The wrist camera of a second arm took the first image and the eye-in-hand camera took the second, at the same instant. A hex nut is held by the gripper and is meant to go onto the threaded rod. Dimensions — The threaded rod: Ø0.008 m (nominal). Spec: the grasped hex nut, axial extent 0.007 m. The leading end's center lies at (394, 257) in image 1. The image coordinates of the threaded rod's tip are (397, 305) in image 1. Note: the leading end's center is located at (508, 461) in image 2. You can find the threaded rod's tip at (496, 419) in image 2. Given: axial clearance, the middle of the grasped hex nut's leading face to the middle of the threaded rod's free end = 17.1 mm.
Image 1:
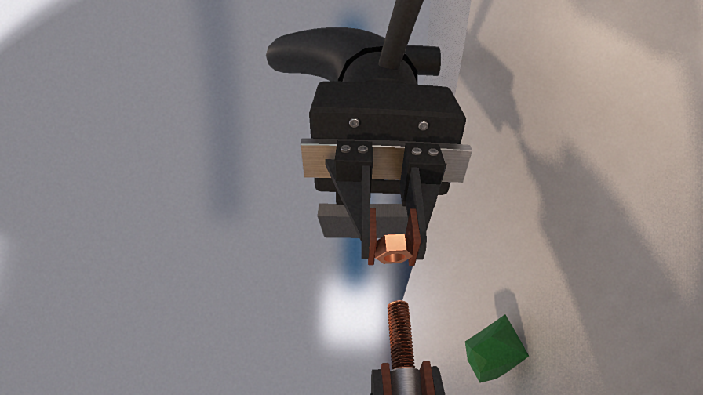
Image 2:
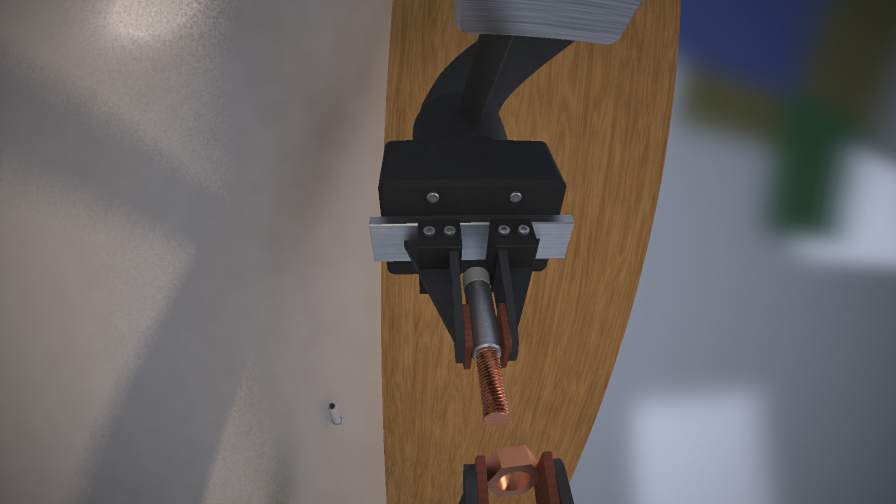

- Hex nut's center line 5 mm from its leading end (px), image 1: (393, 245)
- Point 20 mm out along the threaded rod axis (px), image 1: (393, 261)
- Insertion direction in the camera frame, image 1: [0.00, 0.67, -0.74]
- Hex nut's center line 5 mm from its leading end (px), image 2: (512, 476)
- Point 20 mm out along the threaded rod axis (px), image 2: (505, 480)
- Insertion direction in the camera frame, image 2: [-0.05, -0.59, 0.81]
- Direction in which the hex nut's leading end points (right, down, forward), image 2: [-0.10, -0.36, 0.93]
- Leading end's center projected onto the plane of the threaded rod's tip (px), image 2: (500, 408)
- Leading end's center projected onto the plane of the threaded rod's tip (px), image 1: (398, 296)
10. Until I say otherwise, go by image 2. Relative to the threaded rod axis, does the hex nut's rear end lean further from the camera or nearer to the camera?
Nearer
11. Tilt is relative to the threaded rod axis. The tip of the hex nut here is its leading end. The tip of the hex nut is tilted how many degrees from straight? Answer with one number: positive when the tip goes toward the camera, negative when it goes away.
-14°
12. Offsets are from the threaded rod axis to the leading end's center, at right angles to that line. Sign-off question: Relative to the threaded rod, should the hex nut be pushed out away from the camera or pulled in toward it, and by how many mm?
Out away from the camera, 6 mm
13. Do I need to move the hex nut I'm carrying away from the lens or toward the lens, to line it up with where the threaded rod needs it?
I need to move it away from the lens.
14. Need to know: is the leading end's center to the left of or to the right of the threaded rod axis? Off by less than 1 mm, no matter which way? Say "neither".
Right
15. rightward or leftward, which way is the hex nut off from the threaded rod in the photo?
rightward
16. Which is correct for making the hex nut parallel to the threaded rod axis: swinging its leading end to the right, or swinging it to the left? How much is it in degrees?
Right, 5 deg
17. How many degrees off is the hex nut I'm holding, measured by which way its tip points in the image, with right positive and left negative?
-5°
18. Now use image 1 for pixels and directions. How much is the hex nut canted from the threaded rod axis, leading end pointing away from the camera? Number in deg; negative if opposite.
15
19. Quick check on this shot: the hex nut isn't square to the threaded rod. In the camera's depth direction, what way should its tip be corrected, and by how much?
Toward the camera, 15°
